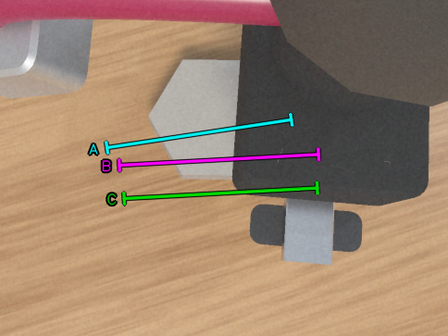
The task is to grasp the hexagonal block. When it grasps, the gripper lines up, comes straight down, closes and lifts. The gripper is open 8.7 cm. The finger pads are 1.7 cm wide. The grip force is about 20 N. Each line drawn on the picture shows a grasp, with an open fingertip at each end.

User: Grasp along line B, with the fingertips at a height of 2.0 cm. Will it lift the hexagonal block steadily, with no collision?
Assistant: No
